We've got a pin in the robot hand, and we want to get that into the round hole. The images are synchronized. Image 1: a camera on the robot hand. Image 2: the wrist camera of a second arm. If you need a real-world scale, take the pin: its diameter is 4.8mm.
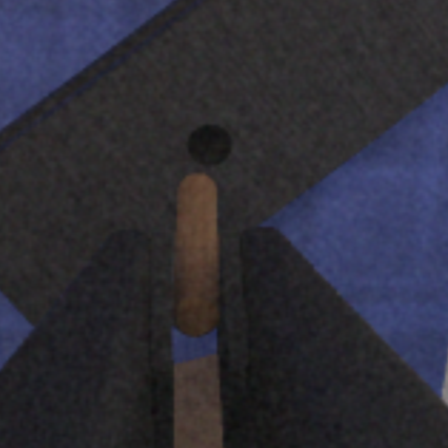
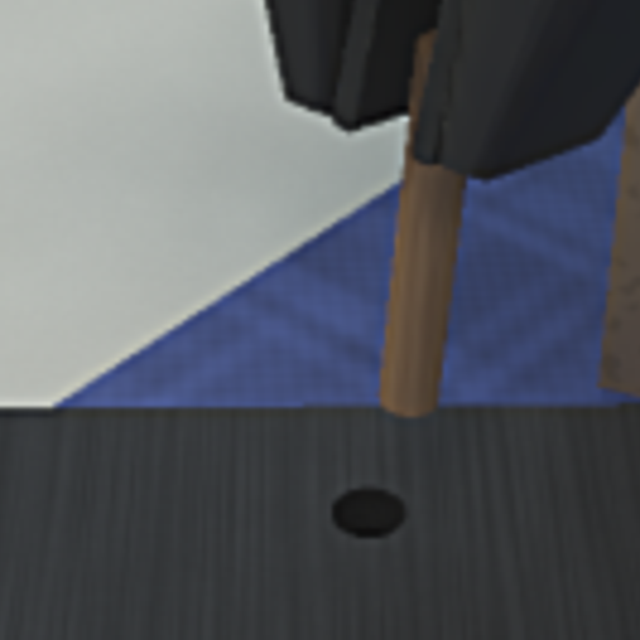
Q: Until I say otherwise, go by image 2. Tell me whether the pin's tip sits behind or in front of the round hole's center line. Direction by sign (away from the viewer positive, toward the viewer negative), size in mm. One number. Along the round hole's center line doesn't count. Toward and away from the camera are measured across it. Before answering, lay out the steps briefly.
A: Image 2: tip at (408, 403), round hole at (368, 512)
Image 1: tip at (197, 188), round hole at (209, 145)
Let g be the gap along the axis, d the offset away from image 2's camera, and s the offset to the right in image 2
s ≈ 2.8 mm
In image 2 it looks 8.6 mm out along the axis: 0.74 g + 0.67 d - 0.01 s = 8.6
In image 1 it looks 5.4 mm out along the axis: 0.33 g + 0.84 d + 0.44 s = 5.4
Solving: g = 11.1 mm, d = 0.6 mm
Answer: 0.6
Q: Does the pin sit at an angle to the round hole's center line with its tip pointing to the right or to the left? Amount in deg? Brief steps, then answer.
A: Tip at (408, 403)
20 mm back along its center line: (432, 192)
If it were straight, that would be at (417, 194)
The difference has a component of 15.6 px to the right
At about 13.56 px/mm, that's 15.6 / 13.56 = 1.2 mm
Its rear end leans asin(1.2 / 20) = 3° that way, so its tip points to the left
Answer: 3° left
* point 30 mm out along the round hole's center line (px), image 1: (220, 232)
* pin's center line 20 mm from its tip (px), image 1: (196, 261)
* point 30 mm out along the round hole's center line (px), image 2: (378, 210)
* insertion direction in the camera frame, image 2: [-0.12, 0.80, 0.59]
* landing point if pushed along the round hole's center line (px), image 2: (403, 508)
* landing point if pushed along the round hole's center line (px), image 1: (195, 159)
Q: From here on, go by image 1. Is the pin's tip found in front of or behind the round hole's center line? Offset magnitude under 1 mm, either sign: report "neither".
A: behind
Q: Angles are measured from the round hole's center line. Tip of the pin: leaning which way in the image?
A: Right
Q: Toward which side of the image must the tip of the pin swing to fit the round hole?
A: Left
